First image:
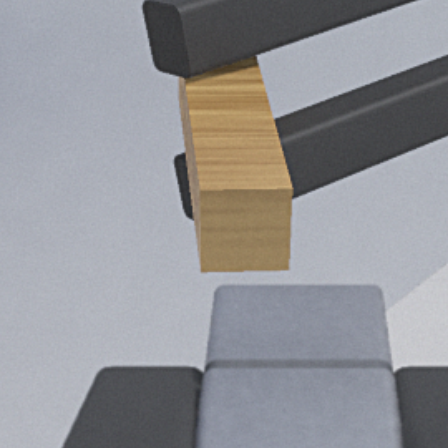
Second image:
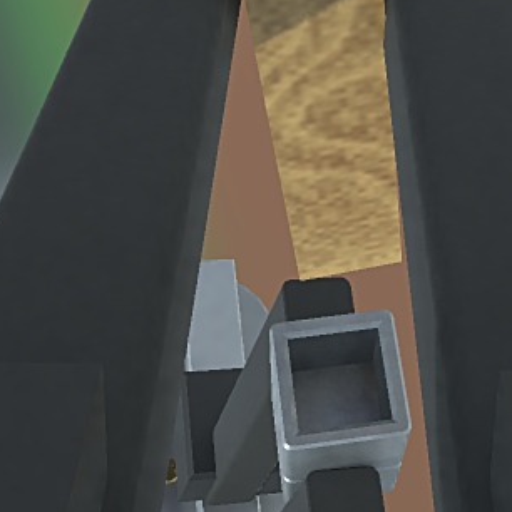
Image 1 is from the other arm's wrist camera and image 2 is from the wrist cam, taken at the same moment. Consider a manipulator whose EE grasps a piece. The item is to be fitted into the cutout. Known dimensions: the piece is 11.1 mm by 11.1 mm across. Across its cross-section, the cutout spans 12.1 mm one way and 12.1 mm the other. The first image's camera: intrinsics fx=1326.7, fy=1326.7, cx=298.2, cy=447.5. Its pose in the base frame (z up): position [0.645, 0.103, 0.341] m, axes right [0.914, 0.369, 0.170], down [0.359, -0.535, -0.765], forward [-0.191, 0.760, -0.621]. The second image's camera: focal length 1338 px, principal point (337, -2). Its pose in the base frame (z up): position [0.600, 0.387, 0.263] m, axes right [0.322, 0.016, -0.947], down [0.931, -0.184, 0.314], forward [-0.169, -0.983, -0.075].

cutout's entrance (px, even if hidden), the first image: (298, 358)
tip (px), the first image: (245, 231)
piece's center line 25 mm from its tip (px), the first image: (229, 148)
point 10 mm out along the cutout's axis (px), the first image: (298, 315)
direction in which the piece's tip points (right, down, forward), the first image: [0.12, 0.58, -0.80]
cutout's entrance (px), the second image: (339, 377)
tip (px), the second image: (342, 226)
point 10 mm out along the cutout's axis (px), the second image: (341, 352)
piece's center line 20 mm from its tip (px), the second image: (328, 126)
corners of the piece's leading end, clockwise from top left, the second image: (285, 192), (382, 174), (401, 261), (300, 280)
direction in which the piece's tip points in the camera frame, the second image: [0.07, 0.62, 0.78]
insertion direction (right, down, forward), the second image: [-0.03, 0.54, 0.84]
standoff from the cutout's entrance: 34 mm
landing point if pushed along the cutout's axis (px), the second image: (333, 328)
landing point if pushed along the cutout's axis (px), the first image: (234, 359)
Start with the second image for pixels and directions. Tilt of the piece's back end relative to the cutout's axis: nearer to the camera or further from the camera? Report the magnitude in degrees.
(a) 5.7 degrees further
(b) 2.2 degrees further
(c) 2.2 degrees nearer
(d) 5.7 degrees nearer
a
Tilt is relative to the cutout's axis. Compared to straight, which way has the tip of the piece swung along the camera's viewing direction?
Toward the camera
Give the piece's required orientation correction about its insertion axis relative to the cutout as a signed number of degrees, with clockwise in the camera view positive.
2.0°
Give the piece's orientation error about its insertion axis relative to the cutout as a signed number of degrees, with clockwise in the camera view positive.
-2.0°
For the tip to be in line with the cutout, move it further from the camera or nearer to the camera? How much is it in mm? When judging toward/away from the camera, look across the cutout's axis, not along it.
nearer, 6 mm
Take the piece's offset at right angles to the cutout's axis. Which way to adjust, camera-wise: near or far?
Near.
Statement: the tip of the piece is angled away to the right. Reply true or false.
true
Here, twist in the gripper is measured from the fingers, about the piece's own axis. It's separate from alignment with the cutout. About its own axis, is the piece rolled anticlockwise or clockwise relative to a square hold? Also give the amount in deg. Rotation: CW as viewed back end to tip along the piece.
anticlockwise, 10.1 degrees
